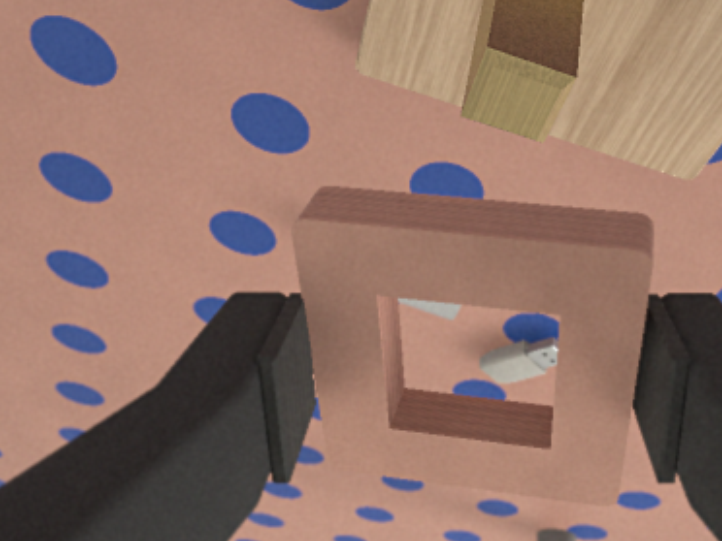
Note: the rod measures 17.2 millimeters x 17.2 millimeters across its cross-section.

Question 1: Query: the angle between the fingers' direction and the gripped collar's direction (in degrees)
16 deg
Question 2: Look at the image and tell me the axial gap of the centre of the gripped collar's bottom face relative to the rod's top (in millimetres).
51 mm
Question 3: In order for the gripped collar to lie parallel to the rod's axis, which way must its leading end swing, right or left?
Left
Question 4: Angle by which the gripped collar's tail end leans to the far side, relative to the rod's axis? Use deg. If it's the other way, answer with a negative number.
-18
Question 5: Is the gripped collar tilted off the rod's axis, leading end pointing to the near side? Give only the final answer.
No
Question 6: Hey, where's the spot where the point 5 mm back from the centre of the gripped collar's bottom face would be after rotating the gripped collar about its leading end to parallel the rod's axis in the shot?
(476, 362)
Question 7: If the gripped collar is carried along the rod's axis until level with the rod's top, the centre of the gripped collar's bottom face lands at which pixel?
(512, 112)
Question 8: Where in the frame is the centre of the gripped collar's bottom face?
(480, 335)
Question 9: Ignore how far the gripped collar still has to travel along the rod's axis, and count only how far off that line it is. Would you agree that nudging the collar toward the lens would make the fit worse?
No
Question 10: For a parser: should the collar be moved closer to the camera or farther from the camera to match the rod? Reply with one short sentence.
It should be moved closer to the camera.
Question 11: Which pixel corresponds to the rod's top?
(515, 104)
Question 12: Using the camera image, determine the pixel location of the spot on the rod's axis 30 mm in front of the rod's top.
(498, 226)
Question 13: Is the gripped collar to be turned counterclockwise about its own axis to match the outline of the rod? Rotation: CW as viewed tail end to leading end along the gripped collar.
No
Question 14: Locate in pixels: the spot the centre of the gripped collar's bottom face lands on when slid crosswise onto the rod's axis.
(483, 329)
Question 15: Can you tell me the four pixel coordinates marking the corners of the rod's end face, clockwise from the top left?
(492, 66), (561, 89), (536, 140), (471, 119)
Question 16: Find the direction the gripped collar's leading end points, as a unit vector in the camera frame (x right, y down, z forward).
[0.18, -0.61, 0.77]
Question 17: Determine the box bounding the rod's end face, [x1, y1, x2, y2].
[471, 66, 561, 140]
